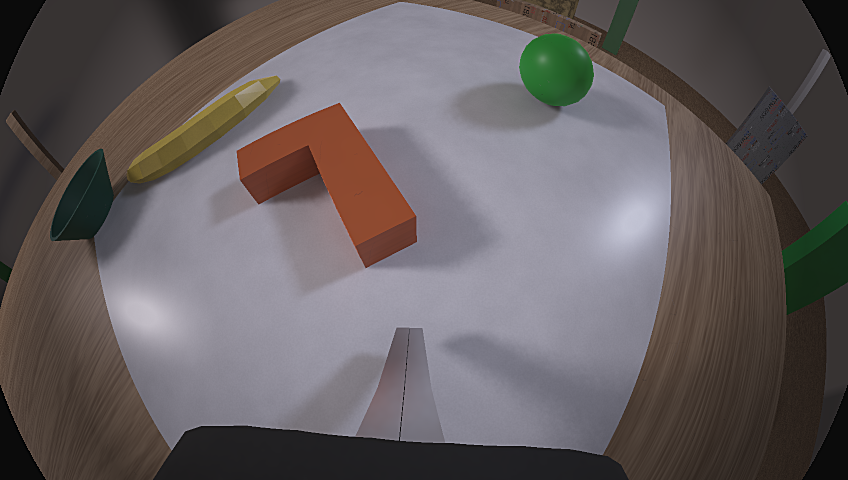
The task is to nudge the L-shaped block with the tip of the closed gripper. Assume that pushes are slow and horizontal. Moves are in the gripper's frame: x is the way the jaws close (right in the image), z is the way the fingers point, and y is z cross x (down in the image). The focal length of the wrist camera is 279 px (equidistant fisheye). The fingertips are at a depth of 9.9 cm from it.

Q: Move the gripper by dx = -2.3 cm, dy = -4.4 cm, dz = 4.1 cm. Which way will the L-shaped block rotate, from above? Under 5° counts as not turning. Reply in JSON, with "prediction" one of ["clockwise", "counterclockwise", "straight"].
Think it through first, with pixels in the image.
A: The push goes from [409, 334] to [363, 199].
In the image, it goes mostly up.
The center of mass is at [324, 168].
The push's line passes right of the center of mass.
Pushing up, right of the center of mass, turns it counterclockwise.
Answer: {"prediction": "counterclockwise"}

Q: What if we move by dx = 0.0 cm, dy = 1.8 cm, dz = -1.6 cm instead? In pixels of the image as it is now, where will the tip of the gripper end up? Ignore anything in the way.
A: [408, 398]

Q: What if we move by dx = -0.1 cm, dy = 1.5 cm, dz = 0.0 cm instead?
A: [407, 363]

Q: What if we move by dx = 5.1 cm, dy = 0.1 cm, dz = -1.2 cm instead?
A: [550, 351]

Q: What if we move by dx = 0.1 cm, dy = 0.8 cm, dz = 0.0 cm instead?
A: [411, 350]

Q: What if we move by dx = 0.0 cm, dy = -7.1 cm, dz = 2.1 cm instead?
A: [413, 136]
